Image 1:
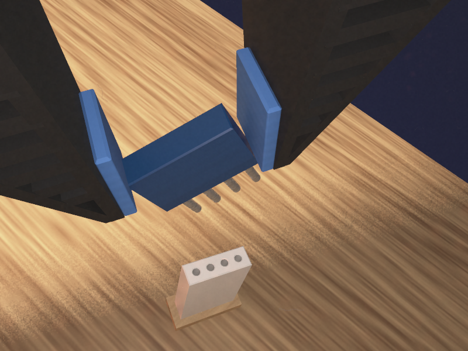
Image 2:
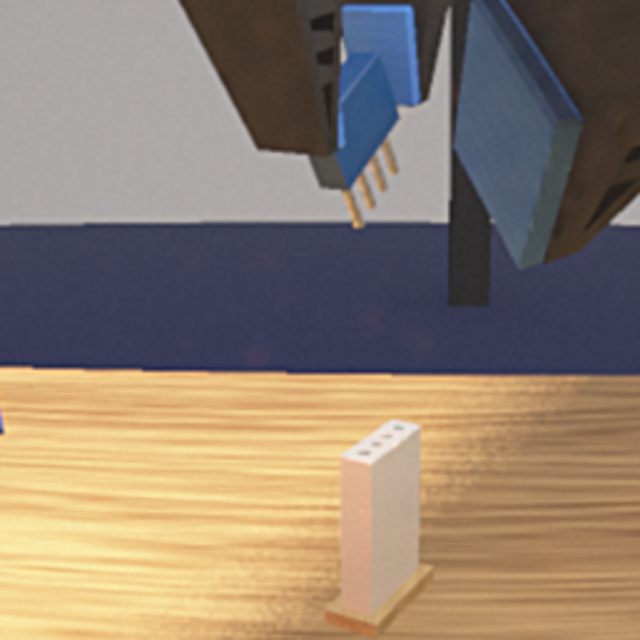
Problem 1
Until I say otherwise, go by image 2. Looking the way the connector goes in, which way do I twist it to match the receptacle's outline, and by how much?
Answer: Counterclockwise, 3°

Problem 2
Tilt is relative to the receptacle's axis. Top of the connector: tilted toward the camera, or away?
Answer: Toward

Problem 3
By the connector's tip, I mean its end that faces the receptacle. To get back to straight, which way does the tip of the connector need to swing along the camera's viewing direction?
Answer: Toward the camera

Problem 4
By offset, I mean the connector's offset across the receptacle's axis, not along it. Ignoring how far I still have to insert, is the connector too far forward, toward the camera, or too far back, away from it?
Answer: It's too far forward.

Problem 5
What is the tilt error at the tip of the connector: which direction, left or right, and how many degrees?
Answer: Right, 16°

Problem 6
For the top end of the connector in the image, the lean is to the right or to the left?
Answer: left

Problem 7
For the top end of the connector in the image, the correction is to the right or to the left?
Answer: right

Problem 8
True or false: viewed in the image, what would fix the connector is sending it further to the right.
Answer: True

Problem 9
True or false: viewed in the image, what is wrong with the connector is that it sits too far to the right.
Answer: False
